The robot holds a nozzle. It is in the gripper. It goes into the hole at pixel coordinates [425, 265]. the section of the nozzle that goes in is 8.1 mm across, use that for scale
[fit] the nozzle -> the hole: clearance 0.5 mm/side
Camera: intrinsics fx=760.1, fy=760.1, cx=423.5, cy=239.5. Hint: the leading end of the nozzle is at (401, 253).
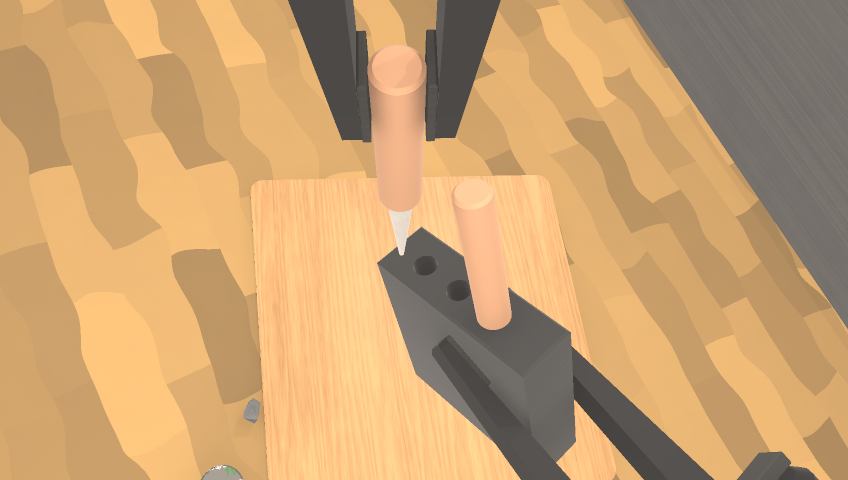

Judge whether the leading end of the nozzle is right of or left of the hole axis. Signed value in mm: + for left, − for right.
6.8

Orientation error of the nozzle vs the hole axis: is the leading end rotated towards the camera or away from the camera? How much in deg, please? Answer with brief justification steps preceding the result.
If it were straight, the nozzle would be seen about 41° from end-on
It's seen about 19° from end-on
Its back end leans 41 - 19 = 22° towards the camera, so its leading end points away from the camera
Final answer: Away, 22 degrees

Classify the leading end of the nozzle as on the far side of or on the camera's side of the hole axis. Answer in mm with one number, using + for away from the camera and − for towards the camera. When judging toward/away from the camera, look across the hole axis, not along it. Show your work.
Leading end at (401, 253), hole at (425, 265)
Gap along the axis ≈ 21.3 mm
Pushed straight in, it lands at (413, 290)
Its miss has a component of 21.0 px towards the camera
Scale that way ≈ 2.16 px/mm
Offset = 21.0 / 2.16 = 9.7 mm
Final answer: -9.7
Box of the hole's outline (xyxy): [413, 255, 437, 275]
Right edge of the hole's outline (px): (437, 262)
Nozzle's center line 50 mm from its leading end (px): (400, 192)
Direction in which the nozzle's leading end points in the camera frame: [-0.02, 0.35, 0.94]
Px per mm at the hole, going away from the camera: 2.1
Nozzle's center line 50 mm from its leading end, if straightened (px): (367, 143)
